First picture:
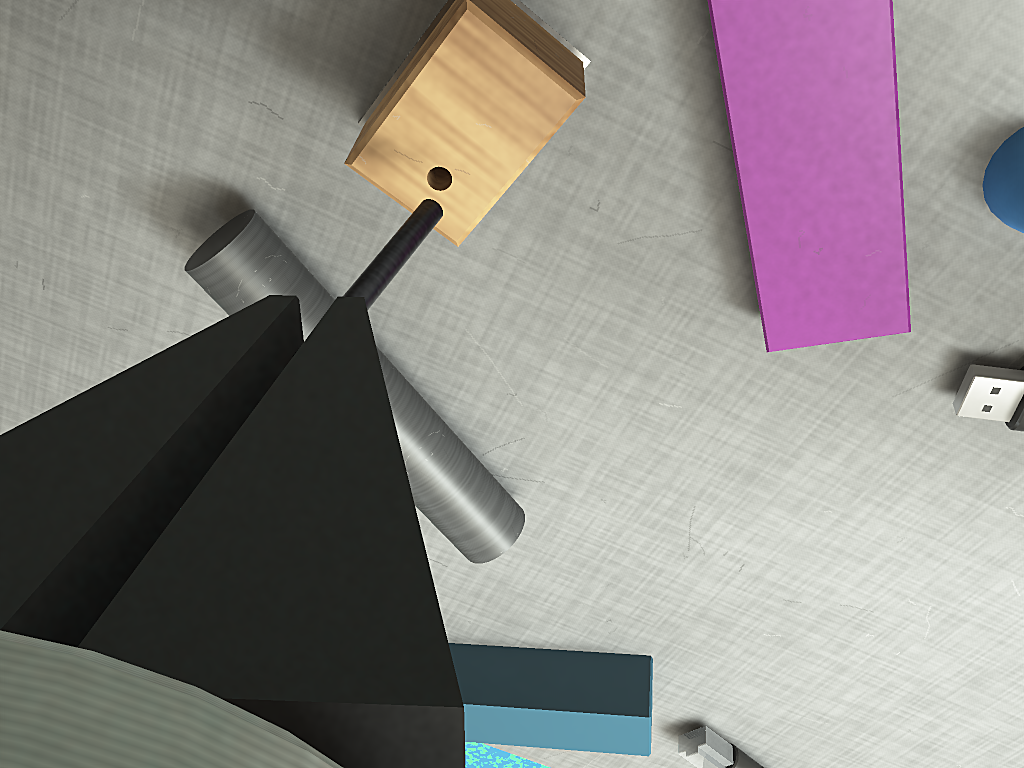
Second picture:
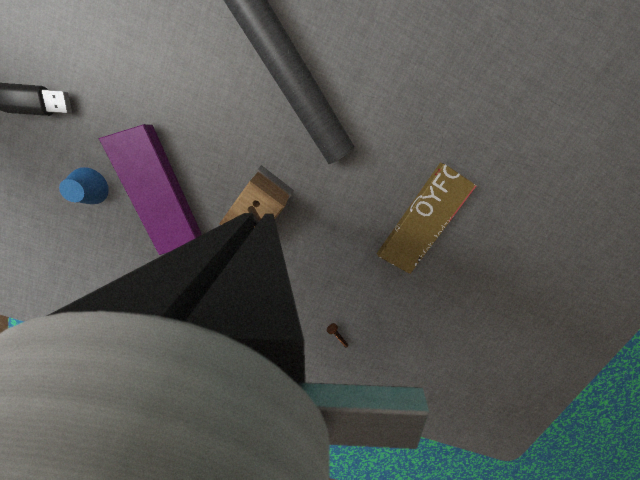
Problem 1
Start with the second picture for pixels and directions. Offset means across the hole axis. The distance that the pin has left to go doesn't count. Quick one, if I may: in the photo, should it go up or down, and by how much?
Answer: Down, 0.9 mm
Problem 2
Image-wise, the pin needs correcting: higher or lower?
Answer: Lower
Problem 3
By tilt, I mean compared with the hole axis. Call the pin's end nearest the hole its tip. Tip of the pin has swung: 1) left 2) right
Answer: 1
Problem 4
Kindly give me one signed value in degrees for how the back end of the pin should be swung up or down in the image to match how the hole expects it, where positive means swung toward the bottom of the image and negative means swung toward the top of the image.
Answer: +10°
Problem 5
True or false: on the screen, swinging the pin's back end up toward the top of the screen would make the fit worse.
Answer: True
